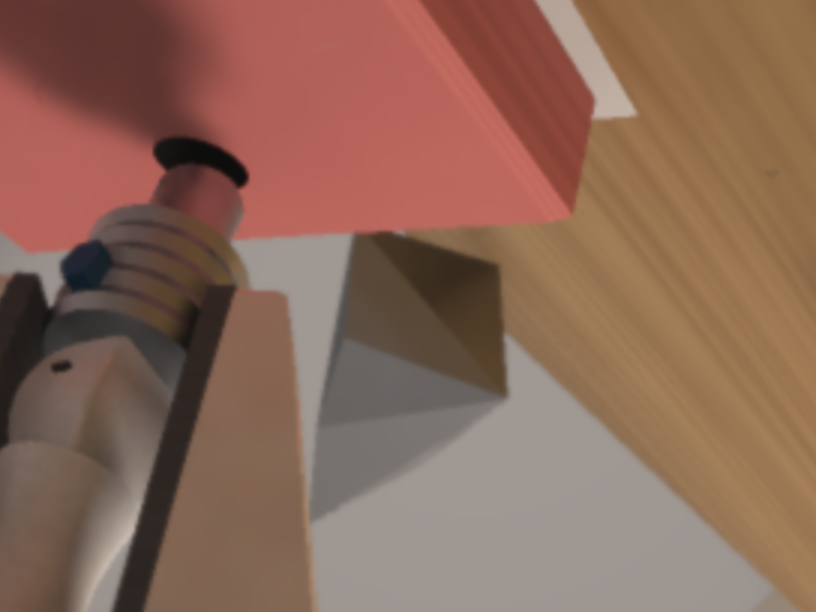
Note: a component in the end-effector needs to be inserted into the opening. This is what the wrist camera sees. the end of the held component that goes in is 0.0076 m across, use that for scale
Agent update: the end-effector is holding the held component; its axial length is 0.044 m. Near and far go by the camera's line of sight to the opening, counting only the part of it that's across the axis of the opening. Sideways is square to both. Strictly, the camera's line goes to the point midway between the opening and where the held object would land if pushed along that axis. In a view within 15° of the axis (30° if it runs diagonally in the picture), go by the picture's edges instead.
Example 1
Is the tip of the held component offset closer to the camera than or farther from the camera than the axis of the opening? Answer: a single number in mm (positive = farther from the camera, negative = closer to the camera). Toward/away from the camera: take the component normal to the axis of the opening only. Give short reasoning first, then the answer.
Tip at (201, 197), opening at (200, 165)
Gap along the axis ≈ 3.8 mm
Pushed straight in, it lands at (215, 159)
Its miss has a component of 10.2 px closer to the camera
Scale that way ≈ 5.49 px/mm
Offset = 10.2 / 5.49 = 1.9 mm
So: -1.9
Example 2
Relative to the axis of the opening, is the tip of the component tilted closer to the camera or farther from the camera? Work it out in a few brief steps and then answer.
If it were straight, the component would be seen about 64° from end-on
It's seen about 46° from end-on
Its back end leans 64 - 46 = 18° closer to the camera, so its tip points farther from the camera
So: farther
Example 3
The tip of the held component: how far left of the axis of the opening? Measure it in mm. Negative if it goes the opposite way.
-1.0
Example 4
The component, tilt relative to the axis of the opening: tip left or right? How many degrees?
right, 5 deg
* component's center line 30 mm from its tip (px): (69, 485)
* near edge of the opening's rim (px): (208, 142)
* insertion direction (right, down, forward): [0.21, -0.88, 0.42]
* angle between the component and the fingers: 5 deg
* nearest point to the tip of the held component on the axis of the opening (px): (187, 202)
